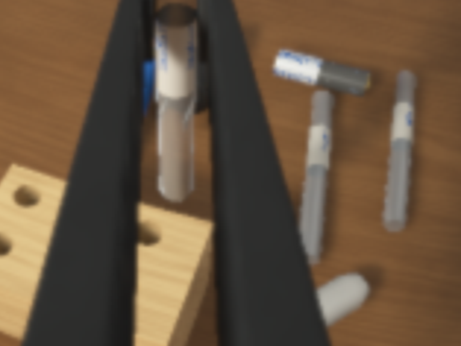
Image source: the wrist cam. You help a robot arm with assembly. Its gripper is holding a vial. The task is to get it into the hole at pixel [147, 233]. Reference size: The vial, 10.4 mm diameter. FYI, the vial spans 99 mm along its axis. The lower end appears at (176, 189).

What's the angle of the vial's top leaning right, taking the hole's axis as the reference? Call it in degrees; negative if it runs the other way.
0.0

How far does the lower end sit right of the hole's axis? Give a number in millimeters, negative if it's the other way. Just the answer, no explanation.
10.2
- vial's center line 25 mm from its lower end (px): (176, 141)
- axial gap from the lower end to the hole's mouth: 26.9 mm
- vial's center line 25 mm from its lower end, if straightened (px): (176, 141)
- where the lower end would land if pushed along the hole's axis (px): (176, 233)
